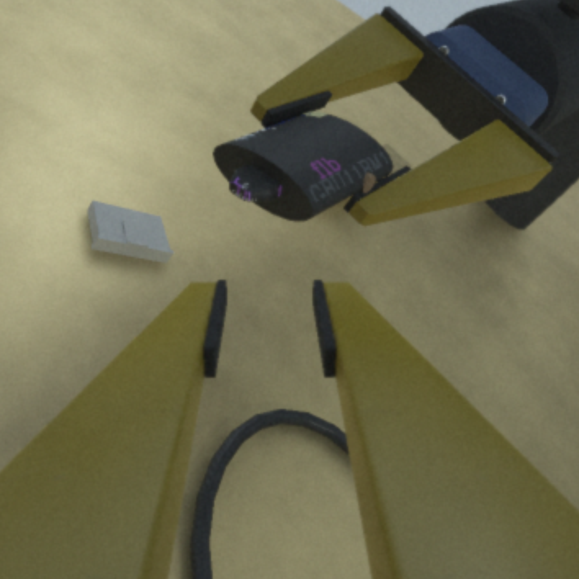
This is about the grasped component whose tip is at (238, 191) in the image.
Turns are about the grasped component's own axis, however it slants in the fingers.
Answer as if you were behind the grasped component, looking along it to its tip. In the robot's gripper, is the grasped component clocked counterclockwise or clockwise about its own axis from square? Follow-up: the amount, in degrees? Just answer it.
clockwise, 17 degrees
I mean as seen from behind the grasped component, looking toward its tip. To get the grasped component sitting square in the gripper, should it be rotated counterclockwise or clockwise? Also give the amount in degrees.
counterclockwise, 17 degrees
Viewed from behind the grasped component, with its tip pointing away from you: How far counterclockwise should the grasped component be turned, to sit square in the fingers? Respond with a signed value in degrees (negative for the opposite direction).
+17
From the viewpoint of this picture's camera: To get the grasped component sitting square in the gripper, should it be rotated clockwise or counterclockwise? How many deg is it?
clockwise, 17 degrees
